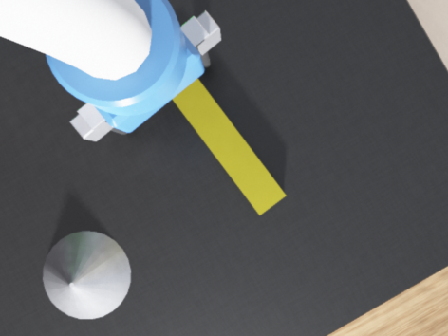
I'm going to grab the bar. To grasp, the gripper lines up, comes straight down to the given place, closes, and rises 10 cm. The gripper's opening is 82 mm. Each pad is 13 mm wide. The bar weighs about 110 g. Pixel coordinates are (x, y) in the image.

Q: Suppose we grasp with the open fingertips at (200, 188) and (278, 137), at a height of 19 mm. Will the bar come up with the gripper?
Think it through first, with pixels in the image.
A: Way in: clear.
The fingers overlap it by 7 mm from their tips.
Width at the pads: 28 mm
Once gripped, the pads press on it head-on.
Weight: about 110 g
Center of mass: (221, 137), 29 mm horizontally from the middle of where it's gripped
The pads can hold that.
Answer: Yes
